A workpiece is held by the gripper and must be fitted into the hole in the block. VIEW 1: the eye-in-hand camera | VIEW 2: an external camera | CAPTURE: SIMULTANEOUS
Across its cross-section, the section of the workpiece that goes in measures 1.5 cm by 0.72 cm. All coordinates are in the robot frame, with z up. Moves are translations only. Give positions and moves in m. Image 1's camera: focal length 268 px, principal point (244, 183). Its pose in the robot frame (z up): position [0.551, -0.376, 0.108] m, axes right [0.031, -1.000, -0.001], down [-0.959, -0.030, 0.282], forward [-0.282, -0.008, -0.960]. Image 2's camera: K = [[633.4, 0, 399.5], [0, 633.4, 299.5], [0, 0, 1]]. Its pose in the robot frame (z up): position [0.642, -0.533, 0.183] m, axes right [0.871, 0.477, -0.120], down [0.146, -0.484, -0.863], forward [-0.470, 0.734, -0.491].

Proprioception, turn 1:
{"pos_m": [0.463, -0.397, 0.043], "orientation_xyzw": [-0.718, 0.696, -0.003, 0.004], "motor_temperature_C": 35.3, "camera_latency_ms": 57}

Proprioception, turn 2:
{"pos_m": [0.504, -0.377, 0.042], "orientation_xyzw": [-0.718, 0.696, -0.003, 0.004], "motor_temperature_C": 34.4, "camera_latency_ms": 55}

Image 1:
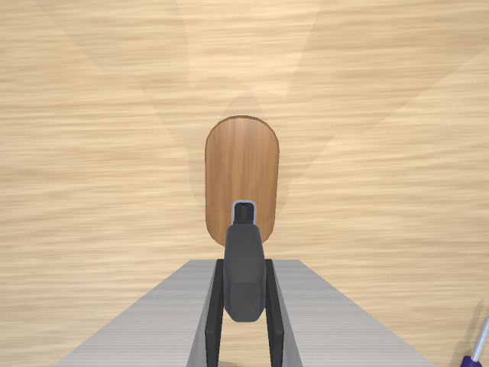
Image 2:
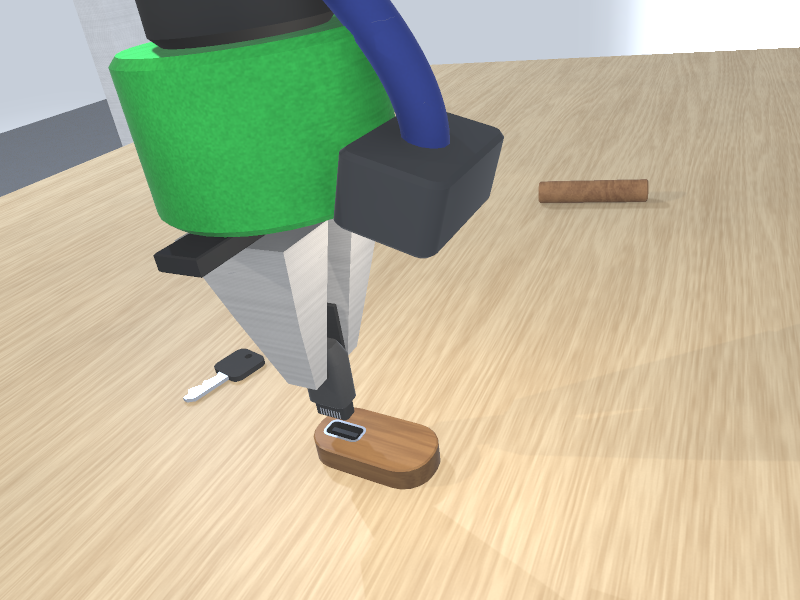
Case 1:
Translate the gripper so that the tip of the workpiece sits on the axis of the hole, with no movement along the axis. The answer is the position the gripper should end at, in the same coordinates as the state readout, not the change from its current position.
[0.507, -0.377, 0.042]

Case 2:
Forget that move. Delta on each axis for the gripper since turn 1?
[0.041, 0.020, -0.001]
